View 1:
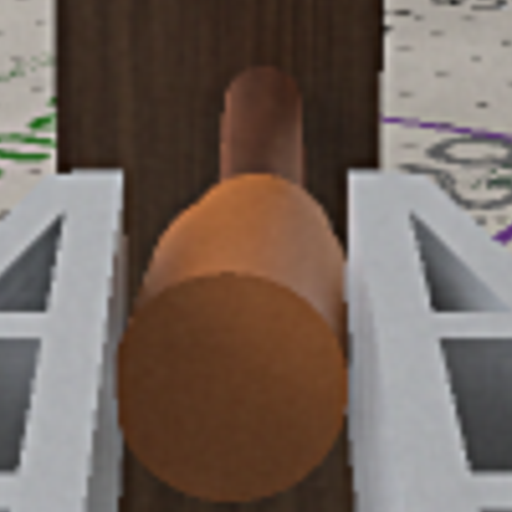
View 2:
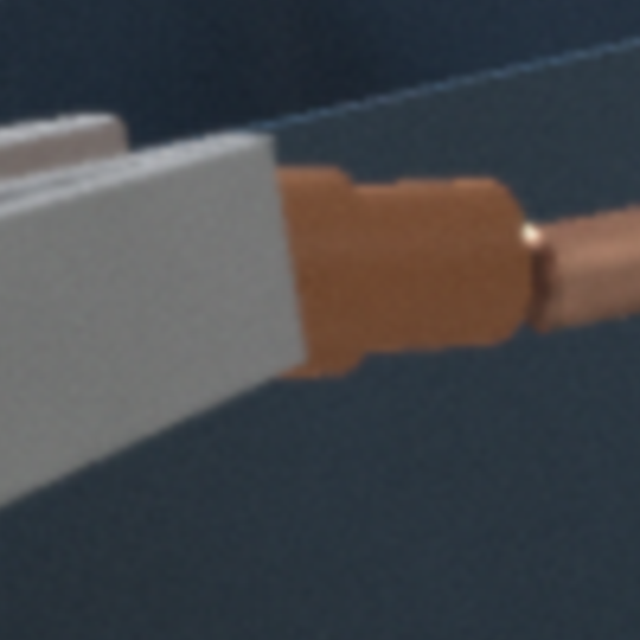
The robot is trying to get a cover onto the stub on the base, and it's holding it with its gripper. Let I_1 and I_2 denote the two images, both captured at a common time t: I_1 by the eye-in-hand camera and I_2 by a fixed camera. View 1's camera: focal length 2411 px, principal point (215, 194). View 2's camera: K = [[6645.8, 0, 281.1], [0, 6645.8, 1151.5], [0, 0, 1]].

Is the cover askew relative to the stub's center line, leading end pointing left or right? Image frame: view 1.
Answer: Right
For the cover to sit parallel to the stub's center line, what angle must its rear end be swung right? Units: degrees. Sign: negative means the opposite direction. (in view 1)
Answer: 2
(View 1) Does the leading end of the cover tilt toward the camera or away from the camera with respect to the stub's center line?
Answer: Away
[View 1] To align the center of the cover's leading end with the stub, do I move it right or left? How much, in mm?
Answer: 0 mm
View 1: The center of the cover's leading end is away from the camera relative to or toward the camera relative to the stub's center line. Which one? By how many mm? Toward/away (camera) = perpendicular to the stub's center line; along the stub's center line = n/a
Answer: 2 mm toward
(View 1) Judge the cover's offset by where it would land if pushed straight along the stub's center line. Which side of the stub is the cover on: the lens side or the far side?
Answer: the lens side
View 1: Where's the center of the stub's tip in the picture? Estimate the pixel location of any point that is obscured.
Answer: (259, 260)
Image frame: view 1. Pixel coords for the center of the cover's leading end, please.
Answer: (257, 248)
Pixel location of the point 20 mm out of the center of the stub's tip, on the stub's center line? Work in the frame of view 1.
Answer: (257, 353)
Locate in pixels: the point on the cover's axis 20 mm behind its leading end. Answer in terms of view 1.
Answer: (244, 312)
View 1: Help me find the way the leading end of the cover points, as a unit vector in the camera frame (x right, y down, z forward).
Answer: [0.06, -0.20, 0.98]
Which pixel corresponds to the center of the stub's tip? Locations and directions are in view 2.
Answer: (526, 281)
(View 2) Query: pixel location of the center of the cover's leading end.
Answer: (492, 261)
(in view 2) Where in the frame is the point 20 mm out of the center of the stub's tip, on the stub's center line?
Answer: (286, 327)
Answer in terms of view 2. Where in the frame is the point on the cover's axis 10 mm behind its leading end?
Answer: (369, 269)
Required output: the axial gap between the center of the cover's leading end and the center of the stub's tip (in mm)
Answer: 3
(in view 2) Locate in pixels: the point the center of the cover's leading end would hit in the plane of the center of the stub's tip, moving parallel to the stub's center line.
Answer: (523, 255)
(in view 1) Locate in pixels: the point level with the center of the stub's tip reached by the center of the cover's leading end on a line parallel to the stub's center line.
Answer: (258, 237)
